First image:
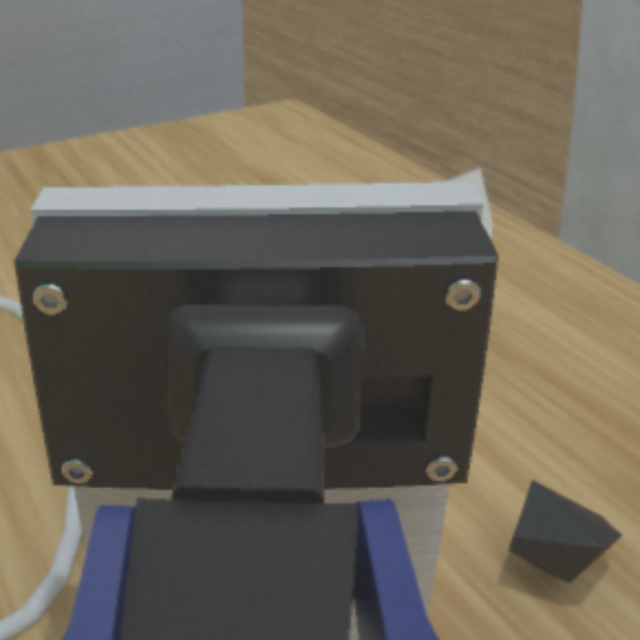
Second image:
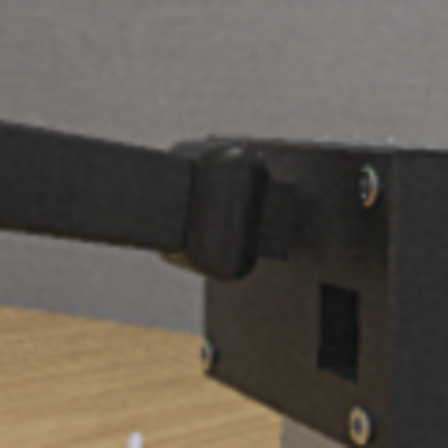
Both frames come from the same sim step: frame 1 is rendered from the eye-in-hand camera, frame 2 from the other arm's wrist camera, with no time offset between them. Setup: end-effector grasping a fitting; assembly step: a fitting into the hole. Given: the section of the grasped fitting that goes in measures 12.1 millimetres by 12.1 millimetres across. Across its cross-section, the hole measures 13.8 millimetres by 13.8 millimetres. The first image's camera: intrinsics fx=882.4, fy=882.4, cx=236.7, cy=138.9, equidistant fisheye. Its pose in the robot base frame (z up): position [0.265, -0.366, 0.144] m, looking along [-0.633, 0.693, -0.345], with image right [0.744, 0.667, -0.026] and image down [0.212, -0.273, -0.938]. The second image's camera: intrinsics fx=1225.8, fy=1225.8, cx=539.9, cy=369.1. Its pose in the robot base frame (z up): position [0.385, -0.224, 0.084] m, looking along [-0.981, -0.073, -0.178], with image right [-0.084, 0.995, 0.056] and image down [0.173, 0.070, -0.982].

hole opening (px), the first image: (386, 411)
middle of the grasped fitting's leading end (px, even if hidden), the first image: (267, 340)
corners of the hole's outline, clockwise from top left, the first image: (345, 378), (432, 375), (425, 442), (342, 445)
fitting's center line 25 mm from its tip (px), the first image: (259, 425)
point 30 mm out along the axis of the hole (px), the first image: (410, 544)
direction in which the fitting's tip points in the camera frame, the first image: [0.07, -0.21, 0.97]
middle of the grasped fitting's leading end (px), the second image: (280, 220)
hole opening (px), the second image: (338, 331)
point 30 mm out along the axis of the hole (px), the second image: (138, 340)
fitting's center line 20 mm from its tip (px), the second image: (156, 200)
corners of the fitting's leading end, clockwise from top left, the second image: (272, 182), (299, 186), (289, 259), (262, 252)
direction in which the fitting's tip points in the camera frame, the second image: [0.82, 0.08, 0.57]
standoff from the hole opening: 1.3 mm
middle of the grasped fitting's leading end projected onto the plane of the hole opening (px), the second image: (288, 220)
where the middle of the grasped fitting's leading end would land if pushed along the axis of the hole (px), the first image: (267, 336)

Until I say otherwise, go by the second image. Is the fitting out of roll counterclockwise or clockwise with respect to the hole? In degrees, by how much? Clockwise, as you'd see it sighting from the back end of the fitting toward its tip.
0°

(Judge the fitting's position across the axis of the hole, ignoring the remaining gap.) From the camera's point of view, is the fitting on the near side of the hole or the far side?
The far side.

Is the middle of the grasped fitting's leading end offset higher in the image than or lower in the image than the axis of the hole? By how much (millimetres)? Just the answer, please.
17.4 mm higher

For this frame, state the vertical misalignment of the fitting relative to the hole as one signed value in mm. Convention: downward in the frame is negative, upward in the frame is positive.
+17.4 mm

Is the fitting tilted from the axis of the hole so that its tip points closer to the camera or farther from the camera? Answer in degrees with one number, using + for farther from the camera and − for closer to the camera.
-1

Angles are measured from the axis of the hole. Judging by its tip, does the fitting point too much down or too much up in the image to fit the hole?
down

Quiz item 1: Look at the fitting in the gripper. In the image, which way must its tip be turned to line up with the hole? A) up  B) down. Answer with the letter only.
A
